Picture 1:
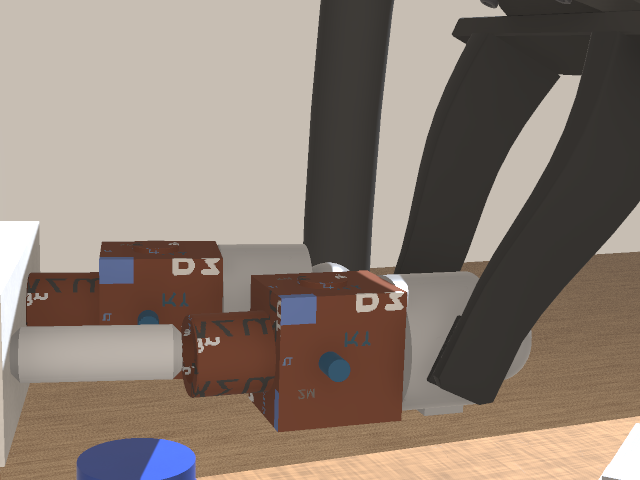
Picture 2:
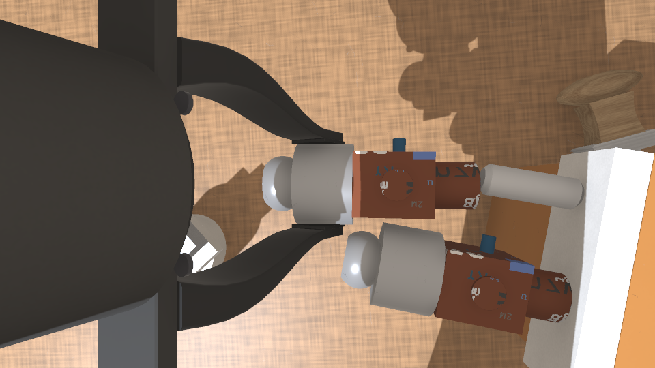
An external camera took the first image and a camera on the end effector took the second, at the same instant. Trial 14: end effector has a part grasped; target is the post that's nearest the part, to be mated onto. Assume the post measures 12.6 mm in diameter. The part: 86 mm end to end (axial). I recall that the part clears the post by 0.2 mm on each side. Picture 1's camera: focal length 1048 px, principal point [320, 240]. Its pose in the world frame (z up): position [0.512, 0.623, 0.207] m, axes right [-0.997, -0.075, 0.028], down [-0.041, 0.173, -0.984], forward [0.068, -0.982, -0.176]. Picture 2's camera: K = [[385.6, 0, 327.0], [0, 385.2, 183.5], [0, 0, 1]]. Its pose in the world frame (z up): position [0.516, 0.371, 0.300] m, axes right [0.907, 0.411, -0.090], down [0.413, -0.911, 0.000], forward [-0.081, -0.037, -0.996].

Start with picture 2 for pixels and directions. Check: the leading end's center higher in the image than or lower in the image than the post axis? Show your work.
Leading end at [473, 185], post at [481, 178]
Gap along the axis ≈ 1.9 mm
Pushed straight on, it lands at [478, 186]
Its miss has a component of 8.7 px down in the image
Scale that way ≈ 2.46 px/mm
Offset = 8.7 / 2.46 = 3.5 mm
=> Lower
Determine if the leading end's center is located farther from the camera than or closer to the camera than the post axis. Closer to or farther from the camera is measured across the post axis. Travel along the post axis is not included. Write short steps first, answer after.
Picture 2: leading end at [473, 185], post at [481, 178]
Picture 1: leading end at [188, 356], post at [181, 351]
Let g be the gap along the axis, d the offset away from picture 2's camera, and s the offset downward in picture 2
s ≈ 3.5 mm
In picture 2 it looks 2.3 mm out along the axis: 0.96 g + 0.28 d = 2.3
In picture 1 it looks 1.1 mm across the axis (down is positive): 0.97 d - 0.23 s = 1.1
Solving: g = 1.8 mm, d = 2.0 mm
=> Farther
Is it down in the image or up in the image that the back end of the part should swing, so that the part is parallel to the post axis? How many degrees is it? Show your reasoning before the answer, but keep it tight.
Leading end at [473, 185]
50 mm back along its center line: [351, 184]
If it were straight, that would be at [353, 165]
The difference has a component of 19.2 px down in the image
At about 2.36 px/mm, that's 19.2 / 2.36 = 8.1 mm
Its back end leans asin(8.1 / 50) = 9° that way, so its leading end points up in the image
=> Up, 9 degrees
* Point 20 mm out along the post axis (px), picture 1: [267, 349]
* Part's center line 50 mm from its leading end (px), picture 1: [385, 342]
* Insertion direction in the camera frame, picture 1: [-0.98, 0.00, -0.18]
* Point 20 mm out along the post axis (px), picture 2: [432, 169]
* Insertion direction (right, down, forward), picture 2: [0.98, 0.17, -0.09]
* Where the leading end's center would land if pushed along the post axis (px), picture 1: [180, 356]
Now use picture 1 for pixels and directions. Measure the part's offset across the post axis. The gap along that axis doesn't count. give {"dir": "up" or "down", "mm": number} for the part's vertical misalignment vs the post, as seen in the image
{"dir": "down", "mm": 1.1}
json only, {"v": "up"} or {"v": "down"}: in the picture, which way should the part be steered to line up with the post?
{"v": "up"}
